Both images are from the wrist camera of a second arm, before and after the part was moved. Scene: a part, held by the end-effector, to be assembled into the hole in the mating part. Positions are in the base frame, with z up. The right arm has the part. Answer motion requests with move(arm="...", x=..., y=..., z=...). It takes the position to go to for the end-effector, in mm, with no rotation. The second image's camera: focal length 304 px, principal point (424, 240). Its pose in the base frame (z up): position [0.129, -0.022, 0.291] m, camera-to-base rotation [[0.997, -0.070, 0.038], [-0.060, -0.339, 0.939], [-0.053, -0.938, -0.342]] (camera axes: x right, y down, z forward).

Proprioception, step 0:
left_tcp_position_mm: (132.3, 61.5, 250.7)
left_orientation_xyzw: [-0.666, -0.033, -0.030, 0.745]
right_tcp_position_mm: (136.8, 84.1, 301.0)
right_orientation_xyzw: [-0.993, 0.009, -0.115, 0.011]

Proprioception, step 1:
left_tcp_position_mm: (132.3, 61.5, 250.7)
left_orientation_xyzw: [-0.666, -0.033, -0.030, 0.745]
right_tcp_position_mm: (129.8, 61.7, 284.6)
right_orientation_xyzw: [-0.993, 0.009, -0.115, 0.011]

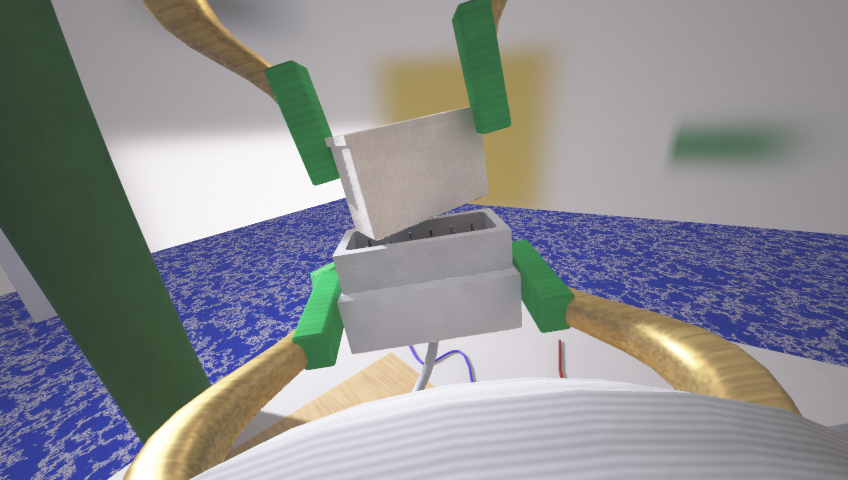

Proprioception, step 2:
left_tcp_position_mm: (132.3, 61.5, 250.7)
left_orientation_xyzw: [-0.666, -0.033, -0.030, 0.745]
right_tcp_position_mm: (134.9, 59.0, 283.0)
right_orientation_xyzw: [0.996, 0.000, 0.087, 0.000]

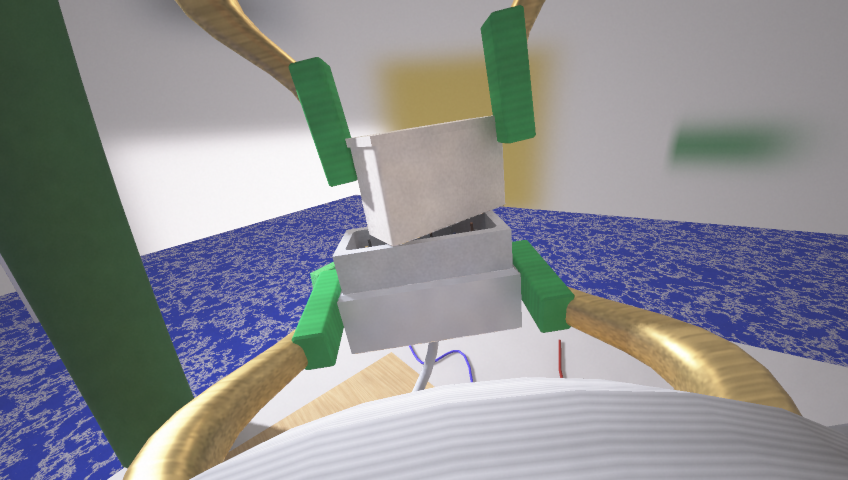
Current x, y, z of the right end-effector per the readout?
(134.9, 59.0, 283.0)
